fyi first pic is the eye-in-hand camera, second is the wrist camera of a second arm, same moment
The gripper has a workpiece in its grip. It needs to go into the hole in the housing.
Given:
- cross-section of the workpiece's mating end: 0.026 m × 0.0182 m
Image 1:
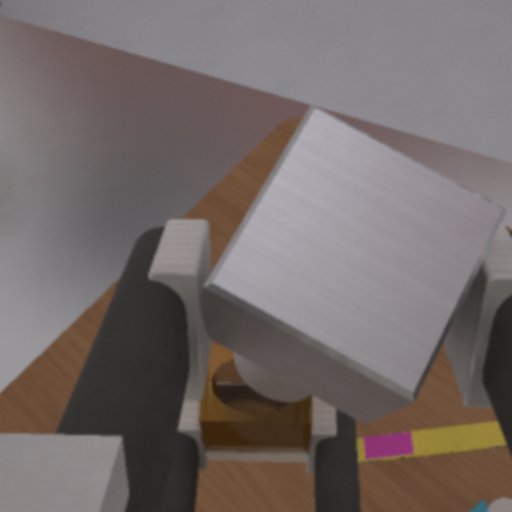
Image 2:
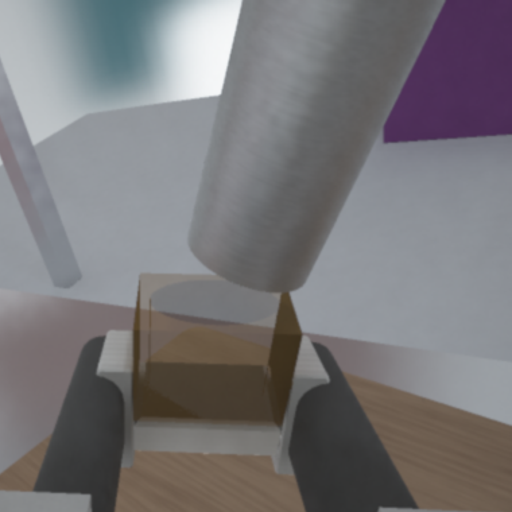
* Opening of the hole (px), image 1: [256, 383]
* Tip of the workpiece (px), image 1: [275, 367]
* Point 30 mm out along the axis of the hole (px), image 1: [255, 333]
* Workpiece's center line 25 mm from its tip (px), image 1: [288, 349]
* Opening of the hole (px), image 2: [214, 301]
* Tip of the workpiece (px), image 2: [246, 255]
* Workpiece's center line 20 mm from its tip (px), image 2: [279, 164]
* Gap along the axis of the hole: 10.5 mm
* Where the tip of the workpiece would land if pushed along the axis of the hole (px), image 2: [240, 301]
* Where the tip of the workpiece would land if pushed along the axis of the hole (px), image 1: [275, 383]

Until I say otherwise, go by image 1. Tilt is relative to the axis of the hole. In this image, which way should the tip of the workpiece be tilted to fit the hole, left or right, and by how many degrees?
Right, 7 degrees

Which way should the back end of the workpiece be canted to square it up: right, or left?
It should be canted left.

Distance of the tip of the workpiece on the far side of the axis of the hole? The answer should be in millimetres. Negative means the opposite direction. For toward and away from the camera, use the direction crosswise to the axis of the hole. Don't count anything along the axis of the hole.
-0.2

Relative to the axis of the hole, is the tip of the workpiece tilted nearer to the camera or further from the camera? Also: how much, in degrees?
17° further

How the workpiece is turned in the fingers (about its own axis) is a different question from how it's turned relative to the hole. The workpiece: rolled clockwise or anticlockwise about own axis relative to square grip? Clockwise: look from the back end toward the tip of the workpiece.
Clockwise

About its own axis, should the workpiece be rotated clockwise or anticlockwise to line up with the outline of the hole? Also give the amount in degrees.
26° anticlockwise

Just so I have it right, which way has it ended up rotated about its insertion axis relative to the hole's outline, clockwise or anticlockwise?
Clockwise
